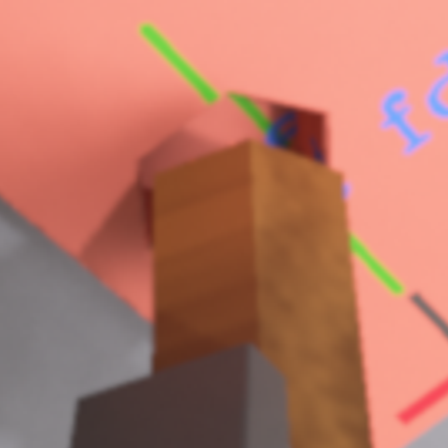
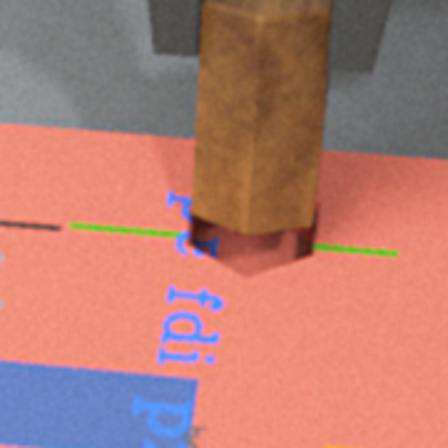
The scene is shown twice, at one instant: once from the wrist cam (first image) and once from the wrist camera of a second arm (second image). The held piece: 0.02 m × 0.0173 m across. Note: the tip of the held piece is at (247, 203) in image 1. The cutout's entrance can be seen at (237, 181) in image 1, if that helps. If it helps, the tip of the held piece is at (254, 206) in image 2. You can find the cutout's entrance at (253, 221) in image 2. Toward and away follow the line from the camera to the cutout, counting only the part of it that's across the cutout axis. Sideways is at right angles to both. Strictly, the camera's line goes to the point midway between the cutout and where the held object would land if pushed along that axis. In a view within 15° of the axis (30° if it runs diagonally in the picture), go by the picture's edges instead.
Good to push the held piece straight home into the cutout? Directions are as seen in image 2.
Not yet. Swing the held piece's rear end 19° to the near side, pivoting on its tip. Twist it 3° counterclockwise, as seen from its rear end. Then push it straight in.
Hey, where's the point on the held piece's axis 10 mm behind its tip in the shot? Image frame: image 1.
(251, 296)
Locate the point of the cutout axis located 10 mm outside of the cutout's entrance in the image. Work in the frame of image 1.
(270, 254)
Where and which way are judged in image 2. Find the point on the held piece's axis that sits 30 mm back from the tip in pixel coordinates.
(270, 4)
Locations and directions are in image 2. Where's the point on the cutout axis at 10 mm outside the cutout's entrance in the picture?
(256, 172)
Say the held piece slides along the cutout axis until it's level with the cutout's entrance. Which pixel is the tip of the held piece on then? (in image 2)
(253, 222)
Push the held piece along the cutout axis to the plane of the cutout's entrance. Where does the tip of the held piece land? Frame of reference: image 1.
(237, 180)
